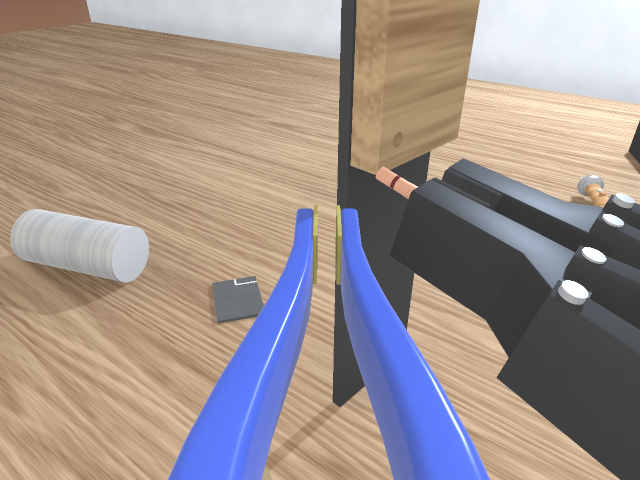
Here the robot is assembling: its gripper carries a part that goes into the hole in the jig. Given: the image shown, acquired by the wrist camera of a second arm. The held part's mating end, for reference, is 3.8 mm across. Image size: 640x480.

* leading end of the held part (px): [379, 172]
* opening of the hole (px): [397, 139]
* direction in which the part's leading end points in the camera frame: [-0.75, -0.54, 0.38]
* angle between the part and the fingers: 4°
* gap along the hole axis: 1.0 mm
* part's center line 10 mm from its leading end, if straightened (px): [410, 183]
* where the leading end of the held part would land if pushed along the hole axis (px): [376, 171]
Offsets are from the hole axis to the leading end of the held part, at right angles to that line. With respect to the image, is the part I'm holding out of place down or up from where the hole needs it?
down
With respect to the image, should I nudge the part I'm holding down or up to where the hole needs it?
up
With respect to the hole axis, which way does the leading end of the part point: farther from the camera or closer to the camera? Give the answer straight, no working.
closer
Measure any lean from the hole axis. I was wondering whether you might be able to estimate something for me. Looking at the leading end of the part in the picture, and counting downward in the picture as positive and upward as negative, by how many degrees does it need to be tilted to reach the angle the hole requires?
+11°
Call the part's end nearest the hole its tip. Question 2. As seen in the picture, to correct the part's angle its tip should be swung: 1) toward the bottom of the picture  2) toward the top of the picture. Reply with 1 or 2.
1
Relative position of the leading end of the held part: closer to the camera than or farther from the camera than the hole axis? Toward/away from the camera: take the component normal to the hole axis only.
closer
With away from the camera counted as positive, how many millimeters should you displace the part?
4.6 mm
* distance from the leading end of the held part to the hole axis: 10.9 mm
